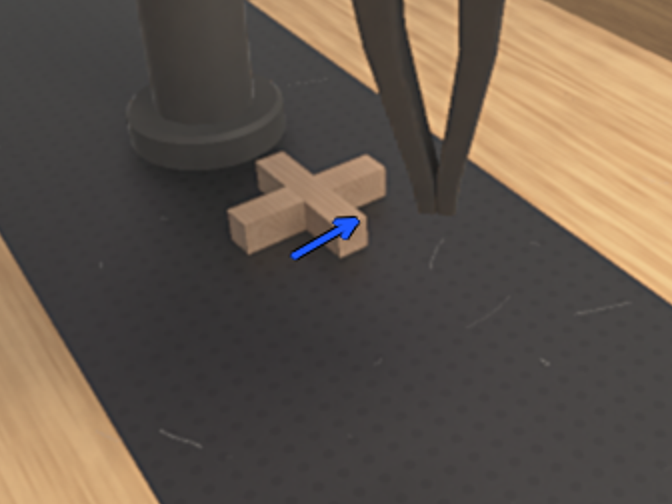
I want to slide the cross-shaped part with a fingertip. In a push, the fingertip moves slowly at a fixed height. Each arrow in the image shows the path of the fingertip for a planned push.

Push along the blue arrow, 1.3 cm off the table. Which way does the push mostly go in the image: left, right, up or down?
right

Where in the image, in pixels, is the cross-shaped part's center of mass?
[310, 202]

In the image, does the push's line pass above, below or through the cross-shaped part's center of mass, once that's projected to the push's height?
Below it

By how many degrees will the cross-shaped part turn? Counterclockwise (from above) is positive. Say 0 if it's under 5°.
23
